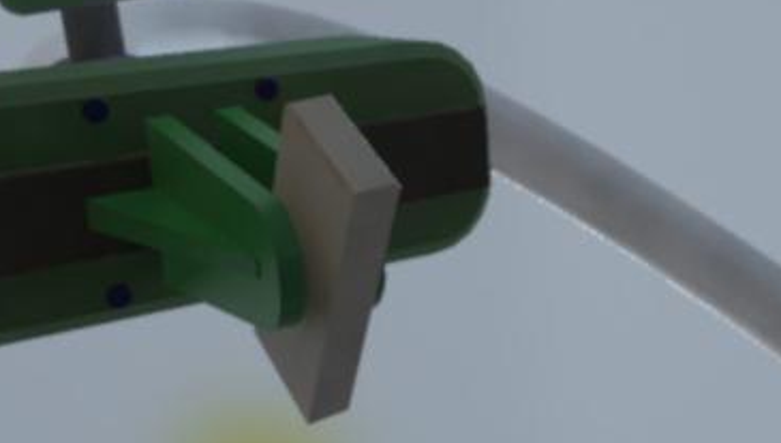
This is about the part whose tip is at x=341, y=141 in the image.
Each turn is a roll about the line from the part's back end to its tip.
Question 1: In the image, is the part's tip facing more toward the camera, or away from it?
toward
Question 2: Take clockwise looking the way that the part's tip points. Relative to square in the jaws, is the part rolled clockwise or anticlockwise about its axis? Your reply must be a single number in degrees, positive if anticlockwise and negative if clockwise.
-6
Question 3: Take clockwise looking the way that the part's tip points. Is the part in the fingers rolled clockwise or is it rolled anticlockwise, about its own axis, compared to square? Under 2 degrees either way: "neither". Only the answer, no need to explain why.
clockwise
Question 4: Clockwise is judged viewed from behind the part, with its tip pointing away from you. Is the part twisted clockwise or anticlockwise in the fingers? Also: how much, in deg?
clockwise, 6 degrees
